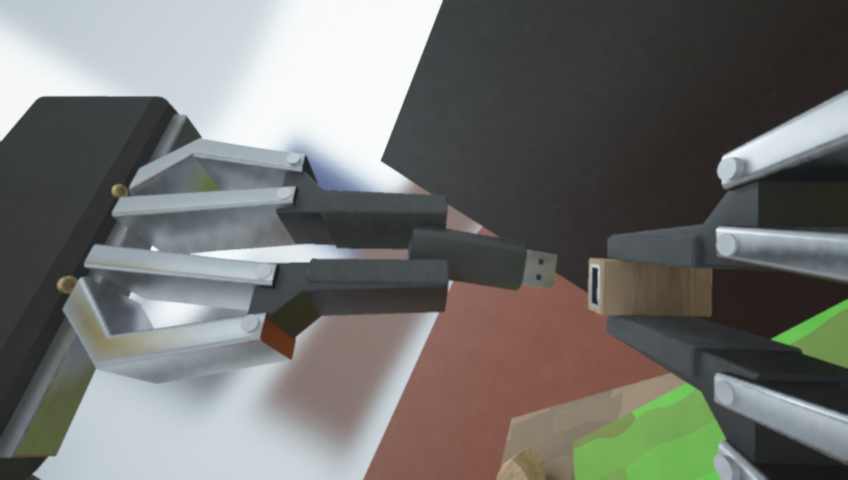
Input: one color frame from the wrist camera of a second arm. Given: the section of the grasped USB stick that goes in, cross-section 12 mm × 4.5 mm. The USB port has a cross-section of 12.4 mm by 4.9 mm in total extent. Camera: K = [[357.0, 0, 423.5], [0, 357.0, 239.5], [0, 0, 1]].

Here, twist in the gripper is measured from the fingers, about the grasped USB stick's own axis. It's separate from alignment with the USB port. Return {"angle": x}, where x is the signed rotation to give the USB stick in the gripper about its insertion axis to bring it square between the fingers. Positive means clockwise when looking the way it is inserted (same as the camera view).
{"angle": -30}
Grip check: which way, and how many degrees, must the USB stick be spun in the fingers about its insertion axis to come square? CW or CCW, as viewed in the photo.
CCW 30°
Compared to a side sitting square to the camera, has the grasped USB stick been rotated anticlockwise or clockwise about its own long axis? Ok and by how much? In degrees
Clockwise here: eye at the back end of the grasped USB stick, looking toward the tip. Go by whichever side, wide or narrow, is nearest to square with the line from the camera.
0°
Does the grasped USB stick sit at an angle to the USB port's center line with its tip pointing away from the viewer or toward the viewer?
away
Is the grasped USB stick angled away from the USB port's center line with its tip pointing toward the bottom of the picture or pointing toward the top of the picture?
down
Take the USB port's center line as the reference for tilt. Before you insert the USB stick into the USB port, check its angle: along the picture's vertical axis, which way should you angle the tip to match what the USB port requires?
Up
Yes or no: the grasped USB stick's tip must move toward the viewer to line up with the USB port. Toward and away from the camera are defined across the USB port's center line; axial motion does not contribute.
yes
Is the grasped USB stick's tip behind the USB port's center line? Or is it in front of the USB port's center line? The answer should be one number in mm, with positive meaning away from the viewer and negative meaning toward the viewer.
3.4
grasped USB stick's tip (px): (552, 271)
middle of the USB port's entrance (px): (595, 285)
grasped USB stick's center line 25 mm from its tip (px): (483, 260)
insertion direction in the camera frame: [1.00, 0.01, -0.01]
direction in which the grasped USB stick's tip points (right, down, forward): [0.98, 0.16, 0.12]
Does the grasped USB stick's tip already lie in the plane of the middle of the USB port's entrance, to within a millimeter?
no
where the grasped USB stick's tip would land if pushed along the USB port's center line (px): (589, 271)
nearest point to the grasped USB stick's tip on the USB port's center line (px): (556, 285)
